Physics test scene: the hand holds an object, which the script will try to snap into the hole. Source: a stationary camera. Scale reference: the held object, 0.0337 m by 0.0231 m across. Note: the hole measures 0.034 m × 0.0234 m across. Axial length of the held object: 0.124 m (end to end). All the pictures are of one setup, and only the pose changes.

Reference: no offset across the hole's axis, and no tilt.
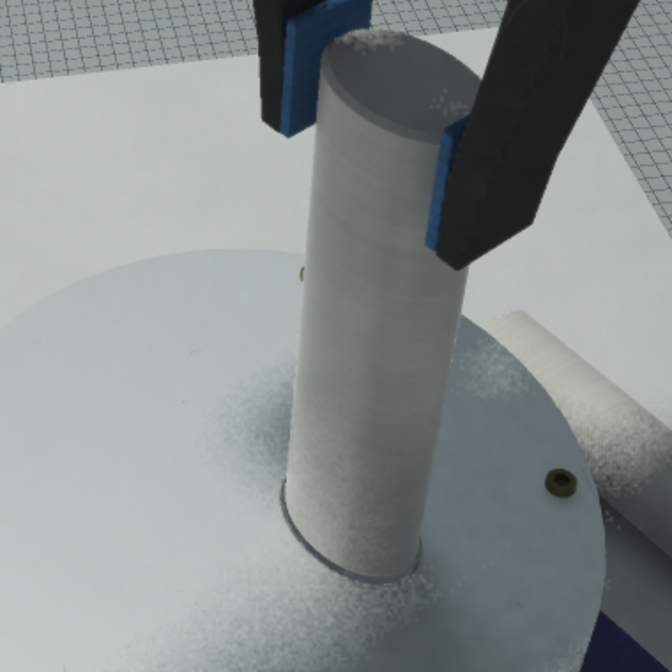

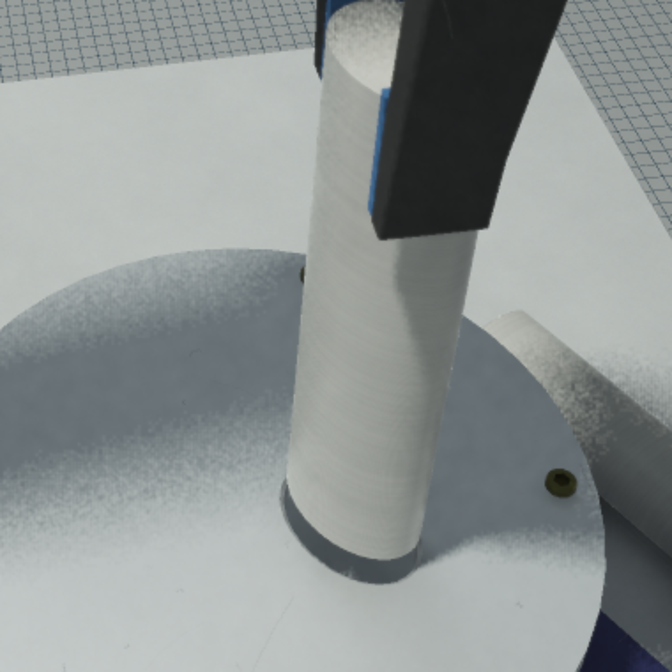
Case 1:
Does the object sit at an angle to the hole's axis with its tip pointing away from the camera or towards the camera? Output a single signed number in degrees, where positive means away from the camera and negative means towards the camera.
0
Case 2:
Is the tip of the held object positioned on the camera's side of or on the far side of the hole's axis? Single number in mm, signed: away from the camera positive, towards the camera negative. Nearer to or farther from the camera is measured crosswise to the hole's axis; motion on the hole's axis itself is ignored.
-0.1
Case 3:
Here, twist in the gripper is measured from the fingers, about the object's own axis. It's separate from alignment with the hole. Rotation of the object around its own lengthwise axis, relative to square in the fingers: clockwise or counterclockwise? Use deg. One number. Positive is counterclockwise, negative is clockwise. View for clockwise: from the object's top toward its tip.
29
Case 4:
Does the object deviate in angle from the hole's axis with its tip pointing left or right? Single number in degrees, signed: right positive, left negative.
0
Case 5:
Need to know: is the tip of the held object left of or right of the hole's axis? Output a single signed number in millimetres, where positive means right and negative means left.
0.0
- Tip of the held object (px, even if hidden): (352, 502)
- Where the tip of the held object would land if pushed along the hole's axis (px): (350, 521)

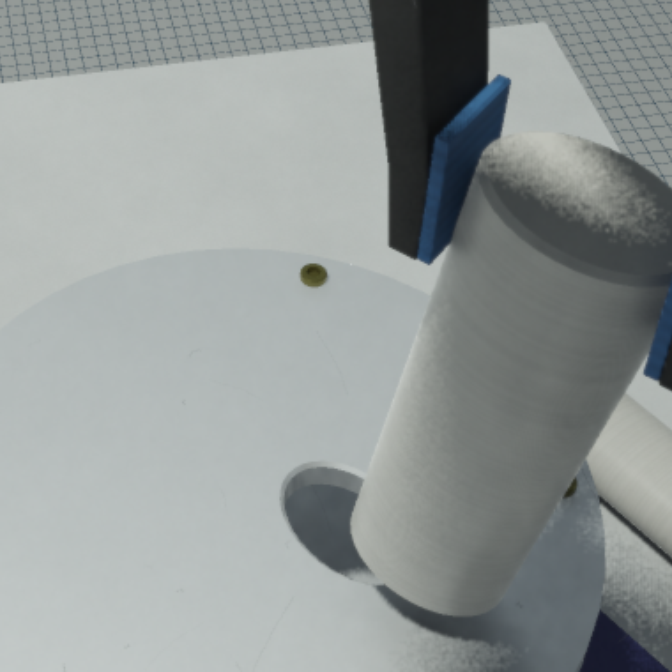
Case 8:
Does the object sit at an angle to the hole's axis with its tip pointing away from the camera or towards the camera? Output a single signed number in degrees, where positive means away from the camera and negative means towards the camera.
10
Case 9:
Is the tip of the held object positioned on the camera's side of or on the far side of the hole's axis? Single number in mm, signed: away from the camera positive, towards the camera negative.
-13.5
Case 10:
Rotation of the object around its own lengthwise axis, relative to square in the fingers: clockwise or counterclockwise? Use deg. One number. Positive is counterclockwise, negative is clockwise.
4
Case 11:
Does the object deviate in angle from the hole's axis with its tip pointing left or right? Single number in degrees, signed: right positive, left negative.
-6
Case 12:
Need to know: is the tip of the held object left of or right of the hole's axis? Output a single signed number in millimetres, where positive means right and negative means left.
16.6
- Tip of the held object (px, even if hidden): (426, 554)
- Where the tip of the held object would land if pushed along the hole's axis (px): (419, 589)

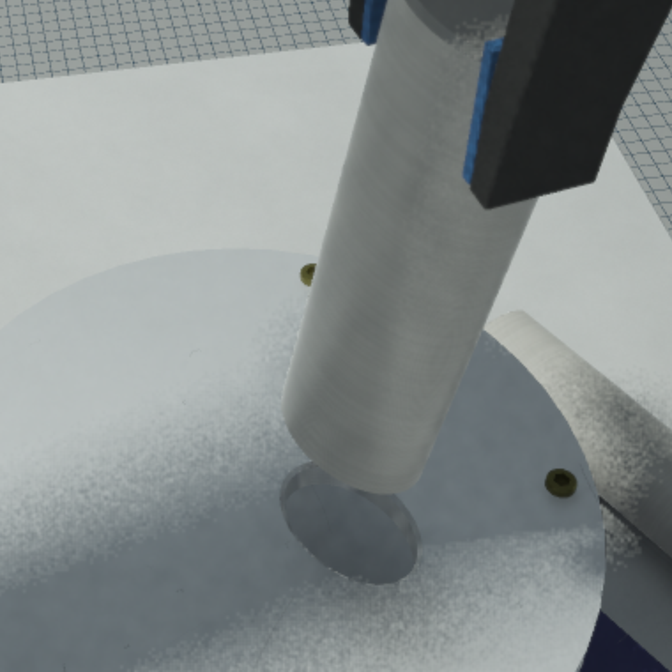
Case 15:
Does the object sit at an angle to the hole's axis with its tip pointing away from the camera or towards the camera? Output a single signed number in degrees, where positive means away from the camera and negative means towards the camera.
6
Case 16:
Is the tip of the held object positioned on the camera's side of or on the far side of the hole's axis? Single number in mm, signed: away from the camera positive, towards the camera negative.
2.0
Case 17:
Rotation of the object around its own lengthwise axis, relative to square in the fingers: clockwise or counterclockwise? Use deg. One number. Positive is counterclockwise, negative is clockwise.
26
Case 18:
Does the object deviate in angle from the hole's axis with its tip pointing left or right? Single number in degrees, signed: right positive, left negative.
-6
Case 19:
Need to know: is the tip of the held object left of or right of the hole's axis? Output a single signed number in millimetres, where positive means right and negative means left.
-2.2
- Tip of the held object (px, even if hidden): (350, 433)
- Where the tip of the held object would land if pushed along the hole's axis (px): (340, 511)

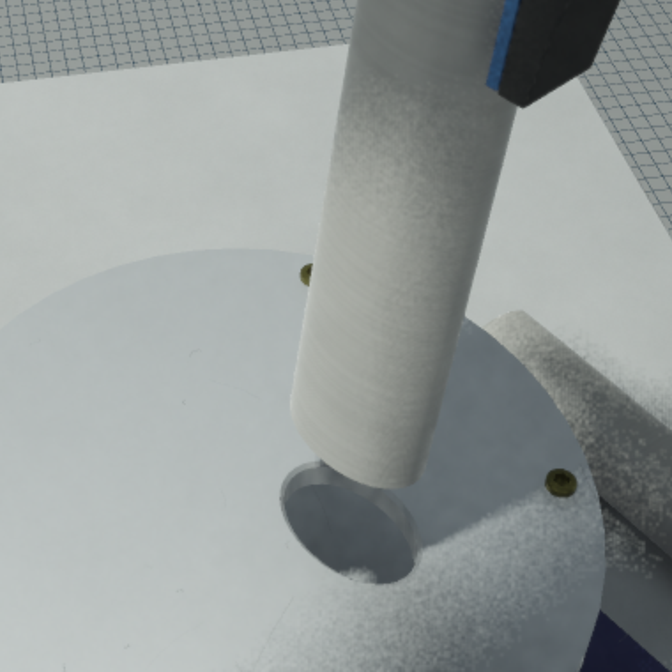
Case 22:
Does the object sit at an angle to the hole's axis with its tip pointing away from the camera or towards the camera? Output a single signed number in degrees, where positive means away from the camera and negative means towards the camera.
-4
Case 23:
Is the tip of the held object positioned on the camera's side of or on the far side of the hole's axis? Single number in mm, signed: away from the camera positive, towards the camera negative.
3.2
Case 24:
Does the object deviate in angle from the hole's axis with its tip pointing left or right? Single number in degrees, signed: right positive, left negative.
-3
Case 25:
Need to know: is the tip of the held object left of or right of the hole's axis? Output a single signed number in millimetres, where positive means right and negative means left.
-1.0
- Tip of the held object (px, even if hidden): (356, 434)
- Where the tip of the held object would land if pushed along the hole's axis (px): (347, 508)

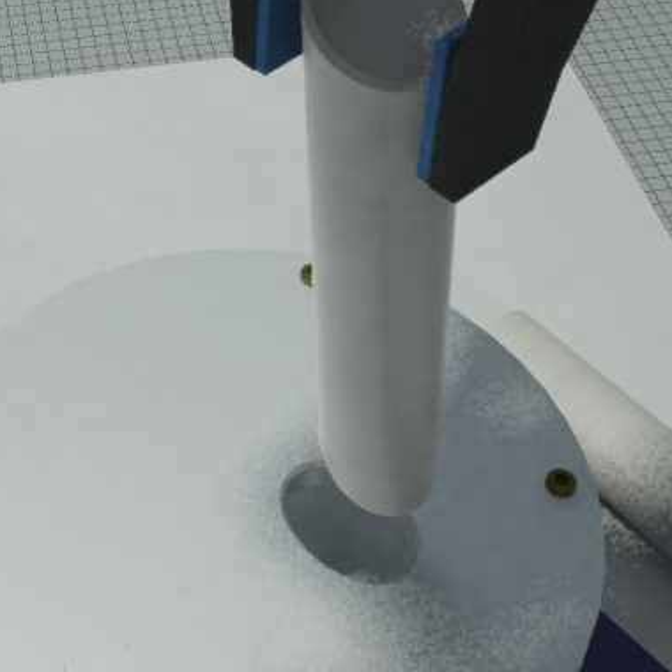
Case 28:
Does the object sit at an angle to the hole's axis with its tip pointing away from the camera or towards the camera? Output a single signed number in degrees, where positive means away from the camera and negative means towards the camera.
8
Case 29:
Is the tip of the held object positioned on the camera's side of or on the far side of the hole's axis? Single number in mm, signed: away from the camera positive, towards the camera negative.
-2.4
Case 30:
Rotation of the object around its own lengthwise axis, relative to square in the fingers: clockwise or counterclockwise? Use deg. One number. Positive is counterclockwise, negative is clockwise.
-32
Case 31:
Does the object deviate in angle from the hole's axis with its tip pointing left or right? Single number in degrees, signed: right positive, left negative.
4
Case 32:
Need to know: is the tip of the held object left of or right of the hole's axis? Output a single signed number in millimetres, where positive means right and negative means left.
3.6
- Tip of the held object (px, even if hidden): (377, 446)
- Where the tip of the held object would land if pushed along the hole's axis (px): (365, 533)

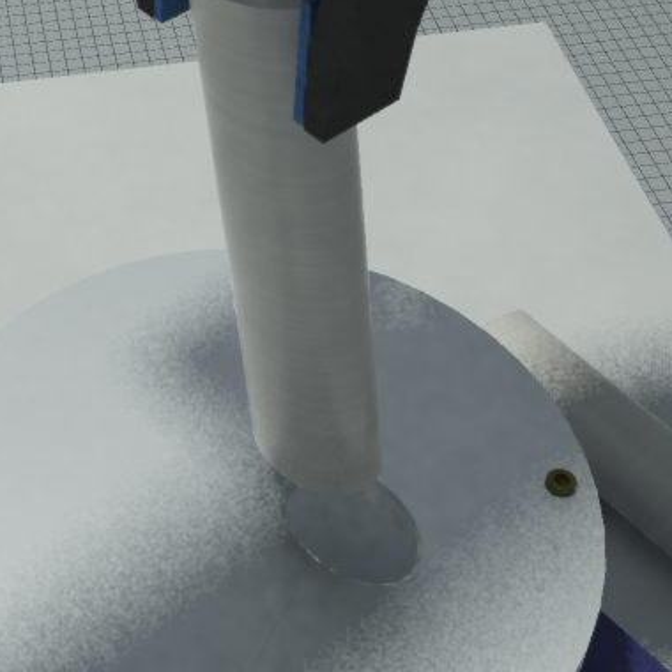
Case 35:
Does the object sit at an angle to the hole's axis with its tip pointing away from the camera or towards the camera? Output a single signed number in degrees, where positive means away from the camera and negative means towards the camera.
-2
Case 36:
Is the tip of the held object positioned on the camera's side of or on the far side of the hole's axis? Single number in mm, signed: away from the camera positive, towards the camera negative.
8.3
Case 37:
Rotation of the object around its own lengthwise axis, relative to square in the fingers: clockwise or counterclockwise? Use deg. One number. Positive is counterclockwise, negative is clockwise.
-4
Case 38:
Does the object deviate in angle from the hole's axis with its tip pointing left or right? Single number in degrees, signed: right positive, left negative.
8
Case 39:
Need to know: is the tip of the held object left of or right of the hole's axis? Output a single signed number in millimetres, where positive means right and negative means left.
-8.9
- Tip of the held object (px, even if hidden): (316, 445)
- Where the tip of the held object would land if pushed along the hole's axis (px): (312, 484)

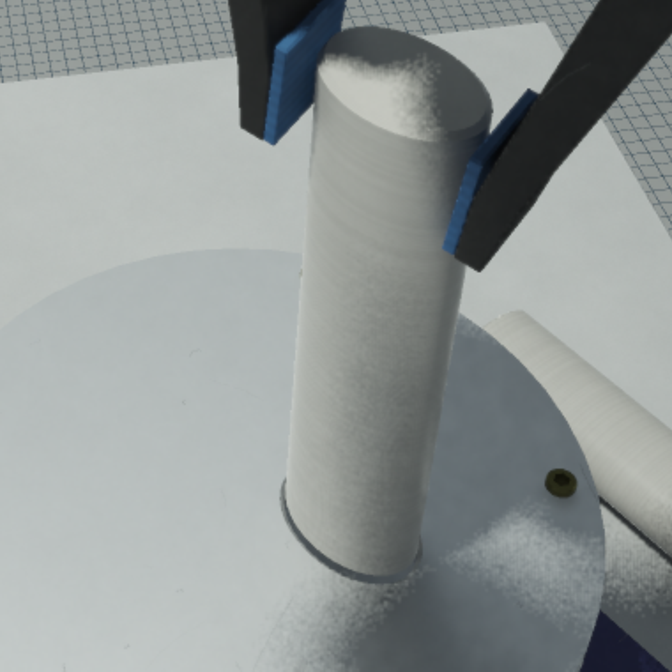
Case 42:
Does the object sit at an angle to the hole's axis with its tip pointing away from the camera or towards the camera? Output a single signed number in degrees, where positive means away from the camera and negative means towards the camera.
0
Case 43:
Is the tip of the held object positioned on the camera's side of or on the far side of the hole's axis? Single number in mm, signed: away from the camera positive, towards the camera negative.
0.0
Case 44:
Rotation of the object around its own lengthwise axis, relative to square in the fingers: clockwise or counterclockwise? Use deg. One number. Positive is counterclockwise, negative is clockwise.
-15
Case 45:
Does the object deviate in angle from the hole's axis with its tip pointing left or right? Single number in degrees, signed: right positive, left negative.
0
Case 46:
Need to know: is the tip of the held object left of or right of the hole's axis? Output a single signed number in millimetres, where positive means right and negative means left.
0.0
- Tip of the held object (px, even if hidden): (350, 519)
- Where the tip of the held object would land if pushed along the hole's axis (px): (350, 521)
